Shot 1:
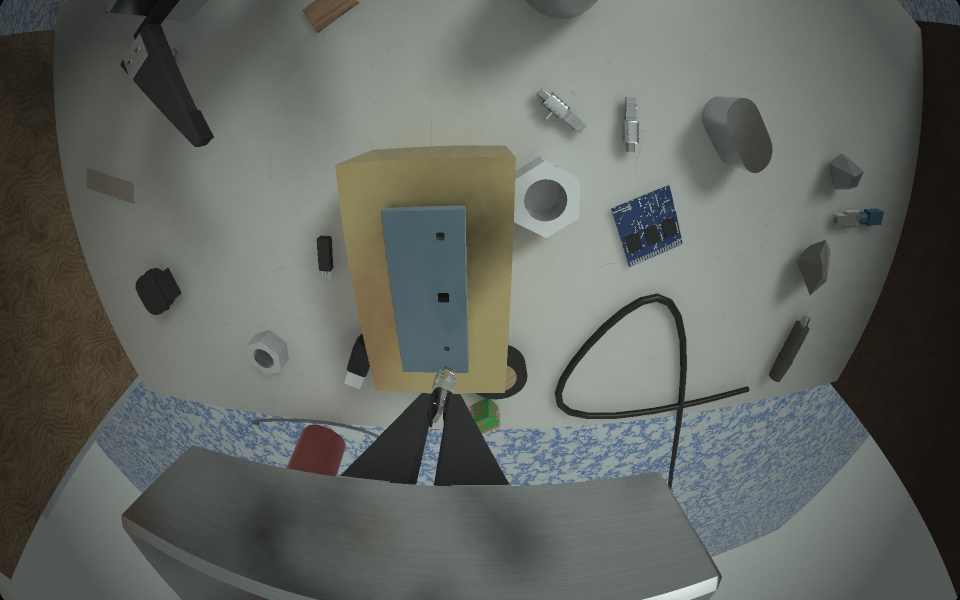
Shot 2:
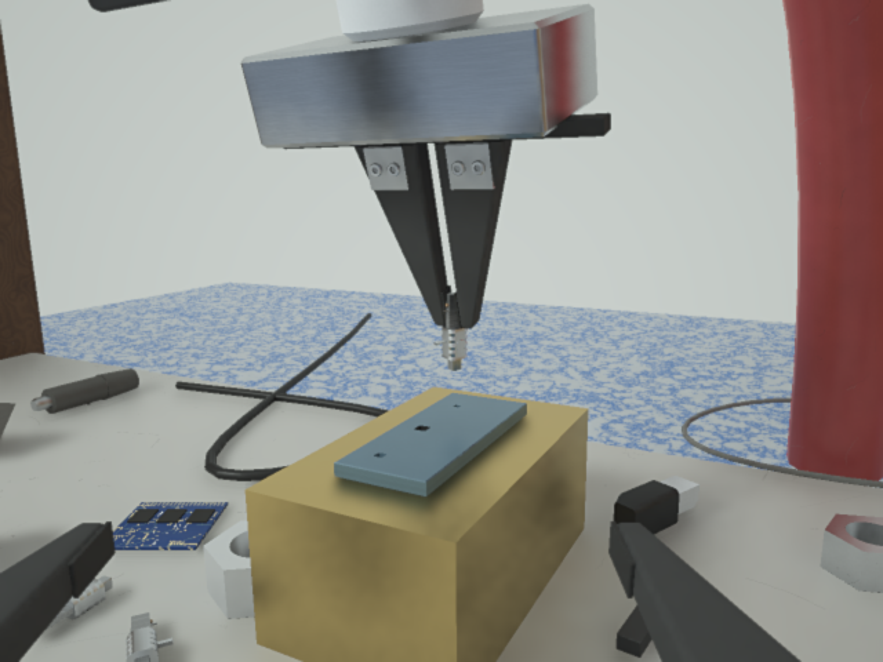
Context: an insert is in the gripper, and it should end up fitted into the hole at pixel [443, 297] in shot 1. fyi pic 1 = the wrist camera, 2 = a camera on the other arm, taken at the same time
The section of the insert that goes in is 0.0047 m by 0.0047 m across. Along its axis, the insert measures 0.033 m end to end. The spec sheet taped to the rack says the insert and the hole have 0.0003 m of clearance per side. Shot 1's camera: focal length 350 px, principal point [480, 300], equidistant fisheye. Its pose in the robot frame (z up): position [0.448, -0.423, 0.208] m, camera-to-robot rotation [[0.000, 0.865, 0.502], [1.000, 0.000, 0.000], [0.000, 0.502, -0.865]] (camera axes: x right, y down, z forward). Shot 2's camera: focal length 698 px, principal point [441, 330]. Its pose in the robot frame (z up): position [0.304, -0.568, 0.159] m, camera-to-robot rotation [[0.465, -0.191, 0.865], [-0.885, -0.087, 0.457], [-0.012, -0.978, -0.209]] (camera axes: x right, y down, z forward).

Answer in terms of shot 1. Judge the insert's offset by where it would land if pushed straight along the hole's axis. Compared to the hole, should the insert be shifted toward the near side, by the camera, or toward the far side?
Toward the near side, 30.6 mm.

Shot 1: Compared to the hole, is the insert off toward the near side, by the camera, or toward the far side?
Toward the far side, 30.6 mm.

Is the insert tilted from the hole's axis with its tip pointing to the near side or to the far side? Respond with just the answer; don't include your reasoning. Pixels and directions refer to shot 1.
far side

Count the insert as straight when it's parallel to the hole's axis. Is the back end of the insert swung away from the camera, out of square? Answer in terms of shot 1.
No

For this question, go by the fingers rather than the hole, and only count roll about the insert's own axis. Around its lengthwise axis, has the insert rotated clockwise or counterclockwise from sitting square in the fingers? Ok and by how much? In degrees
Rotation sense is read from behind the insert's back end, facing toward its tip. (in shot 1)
Unclear from this view: probably between 33° clockwise and 5° clockwise. A closer look or another angle would help.

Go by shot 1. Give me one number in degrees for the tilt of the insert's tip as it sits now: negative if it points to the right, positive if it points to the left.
-4°

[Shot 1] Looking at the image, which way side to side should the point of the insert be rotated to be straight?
Left

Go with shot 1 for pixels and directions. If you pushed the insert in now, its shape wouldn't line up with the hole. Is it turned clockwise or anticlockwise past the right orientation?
It's turned clockwise past it.

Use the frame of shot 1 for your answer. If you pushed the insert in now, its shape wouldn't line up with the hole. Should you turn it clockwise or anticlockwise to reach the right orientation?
Turn it anticlockwise.

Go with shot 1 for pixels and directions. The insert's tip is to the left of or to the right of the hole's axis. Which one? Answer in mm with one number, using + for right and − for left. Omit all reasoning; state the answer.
6.6
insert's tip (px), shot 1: [447, 370]
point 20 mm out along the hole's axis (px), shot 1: [439, 321]
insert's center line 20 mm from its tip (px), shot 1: [441, 397]
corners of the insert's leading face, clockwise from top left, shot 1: [444, 365], [453, 369], [449, 375], [440, 371]
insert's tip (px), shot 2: [454, 368]
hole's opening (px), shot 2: [422, 428]
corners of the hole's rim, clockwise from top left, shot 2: [412, 429], [419, 425], [431, 427], [424, 431]
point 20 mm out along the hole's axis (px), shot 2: [421, 379]
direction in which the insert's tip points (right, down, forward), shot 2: [0.01, 0.95, 0.32]
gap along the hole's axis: 16.3 mm
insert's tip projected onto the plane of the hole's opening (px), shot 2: [454, 405]
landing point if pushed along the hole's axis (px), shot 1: [449, 349]

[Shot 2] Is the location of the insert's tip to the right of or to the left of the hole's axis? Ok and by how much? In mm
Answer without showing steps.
13.5 mm right
